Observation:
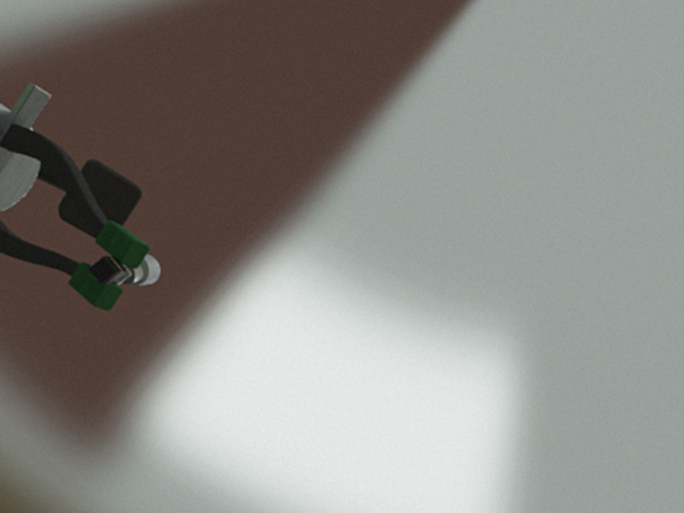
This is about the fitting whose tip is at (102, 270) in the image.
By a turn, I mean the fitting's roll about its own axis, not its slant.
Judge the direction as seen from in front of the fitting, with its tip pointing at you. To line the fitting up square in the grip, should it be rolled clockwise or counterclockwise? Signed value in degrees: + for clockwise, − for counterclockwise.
-18
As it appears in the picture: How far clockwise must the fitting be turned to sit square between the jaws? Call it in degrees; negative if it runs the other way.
-18
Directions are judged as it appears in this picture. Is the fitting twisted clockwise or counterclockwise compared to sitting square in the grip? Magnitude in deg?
Clockwise, 18°
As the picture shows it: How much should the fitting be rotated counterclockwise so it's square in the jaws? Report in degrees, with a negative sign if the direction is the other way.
18
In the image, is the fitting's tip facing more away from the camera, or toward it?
Toward
